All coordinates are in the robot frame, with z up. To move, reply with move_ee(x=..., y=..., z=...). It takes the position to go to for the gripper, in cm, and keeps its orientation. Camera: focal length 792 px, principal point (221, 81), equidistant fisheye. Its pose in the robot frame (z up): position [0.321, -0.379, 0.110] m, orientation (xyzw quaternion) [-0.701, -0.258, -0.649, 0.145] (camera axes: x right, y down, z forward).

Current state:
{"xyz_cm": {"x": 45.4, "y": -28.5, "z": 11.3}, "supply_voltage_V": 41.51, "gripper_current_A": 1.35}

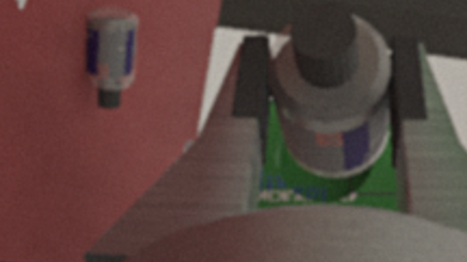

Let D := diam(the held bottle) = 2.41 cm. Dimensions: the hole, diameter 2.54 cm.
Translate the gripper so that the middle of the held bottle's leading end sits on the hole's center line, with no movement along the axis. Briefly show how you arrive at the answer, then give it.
Now at {"x": 45.4, "y": -28.5, "z": 11.3}
Move by {"x": 0.0, "y": 0.3, "z": -0.3}
x: 45.4 + 0.0 = 45.4
y: -28.5 + 0.3 = -28.2
z: 11.3 - 0.3 = 11.0
Answer: move_ee(x=45.4, y=-28.2, z=11.0)
